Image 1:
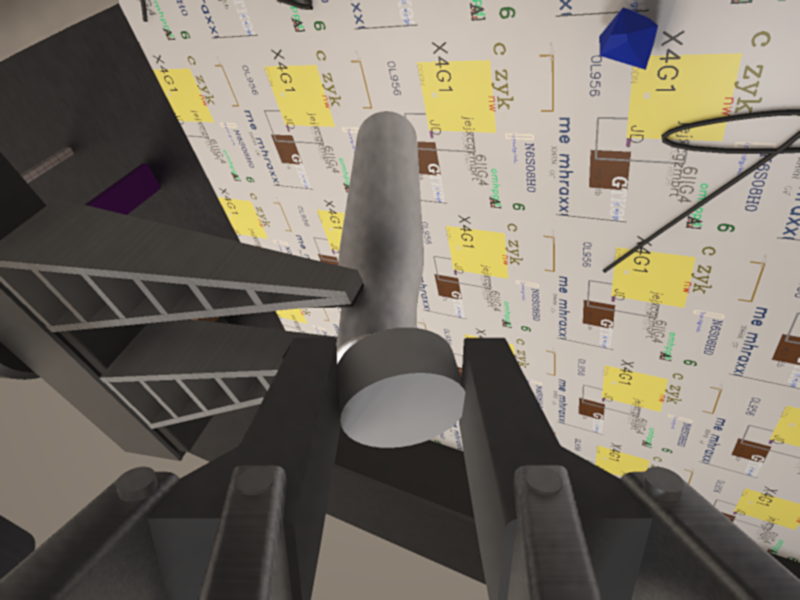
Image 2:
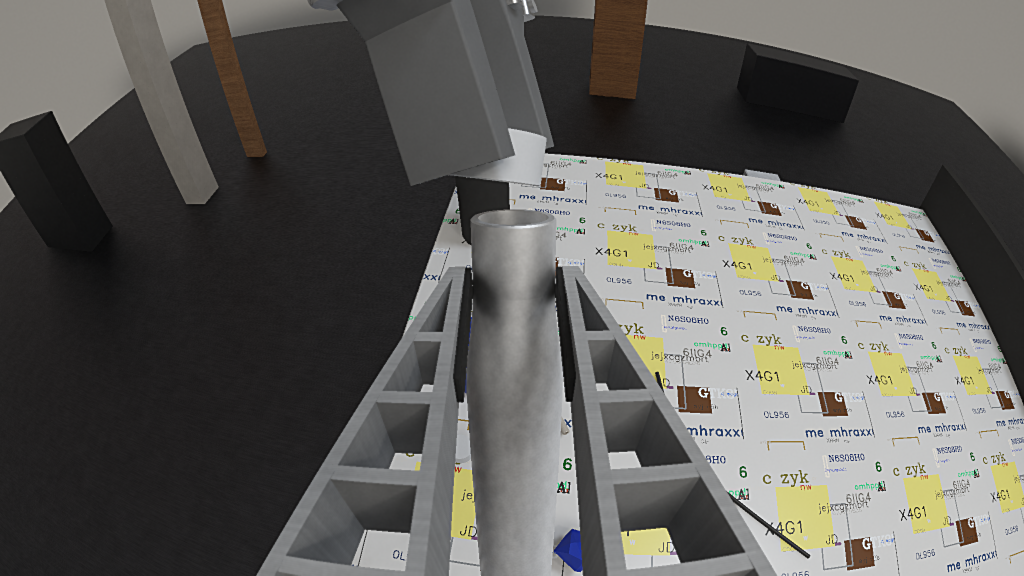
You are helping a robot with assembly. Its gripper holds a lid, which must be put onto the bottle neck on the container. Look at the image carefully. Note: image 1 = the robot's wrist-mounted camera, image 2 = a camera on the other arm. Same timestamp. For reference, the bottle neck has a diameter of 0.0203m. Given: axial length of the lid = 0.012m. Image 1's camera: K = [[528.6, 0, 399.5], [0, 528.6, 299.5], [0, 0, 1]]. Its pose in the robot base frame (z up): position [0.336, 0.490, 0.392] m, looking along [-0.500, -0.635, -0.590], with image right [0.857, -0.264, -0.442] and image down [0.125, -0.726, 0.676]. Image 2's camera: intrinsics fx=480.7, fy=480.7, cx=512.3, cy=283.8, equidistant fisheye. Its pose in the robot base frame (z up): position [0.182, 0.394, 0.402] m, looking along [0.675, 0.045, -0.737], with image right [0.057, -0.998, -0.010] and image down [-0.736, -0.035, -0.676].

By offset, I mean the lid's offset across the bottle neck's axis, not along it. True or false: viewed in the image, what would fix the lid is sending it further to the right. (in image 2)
True
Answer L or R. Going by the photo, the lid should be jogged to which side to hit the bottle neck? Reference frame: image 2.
R
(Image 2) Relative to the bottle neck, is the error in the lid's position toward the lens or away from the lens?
Away from the lens
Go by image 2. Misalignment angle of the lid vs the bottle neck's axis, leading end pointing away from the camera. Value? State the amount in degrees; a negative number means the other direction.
-8
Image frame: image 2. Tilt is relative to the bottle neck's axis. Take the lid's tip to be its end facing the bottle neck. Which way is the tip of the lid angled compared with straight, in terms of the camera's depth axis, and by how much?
Toward the camera, 8°
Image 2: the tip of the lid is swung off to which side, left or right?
left
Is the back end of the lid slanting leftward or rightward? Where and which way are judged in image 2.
It slants rightward.
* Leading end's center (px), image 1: x=395, y=367
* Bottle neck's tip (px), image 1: x=376, y=365
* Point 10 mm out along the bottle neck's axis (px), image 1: x=374, y=398
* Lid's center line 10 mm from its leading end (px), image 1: x=403, y=405
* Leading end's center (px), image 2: x=487, y=179
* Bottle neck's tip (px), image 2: x=513, y=217
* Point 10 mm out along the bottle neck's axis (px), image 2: x=513, y=175
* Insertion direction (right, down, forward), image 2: [0.01, 0.94, 0.34]
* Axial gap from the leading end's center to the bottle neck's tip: 8.1 mm
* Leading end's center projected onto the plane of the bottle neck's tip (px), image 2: x=488, y=211
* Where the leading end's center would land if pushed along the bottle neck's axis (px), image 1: x=395, y=341
